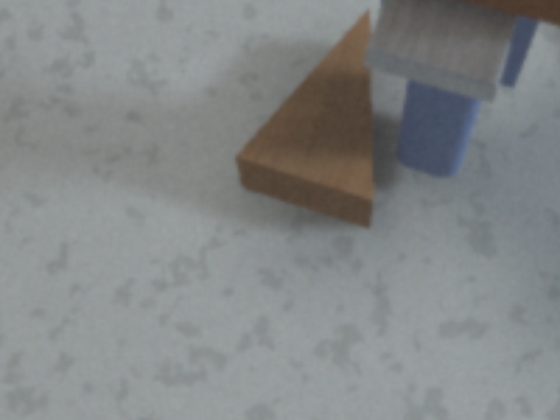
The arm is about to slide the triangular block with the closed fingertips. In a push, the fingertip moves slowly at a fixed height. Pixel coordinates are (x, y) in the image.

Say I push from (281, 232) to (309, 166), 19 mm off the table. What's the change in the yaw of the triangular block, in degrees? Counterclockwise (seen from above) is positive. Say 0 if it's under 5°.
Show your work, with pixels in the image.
In the image, it goes mostly up.
The center of mass is at (327, 135). Projected to the push's height, it's at (327, 125).
The push's line passes through the center of mass.
Pushing up, through the center of mass, slides it with almost no turn.
Answer: 0
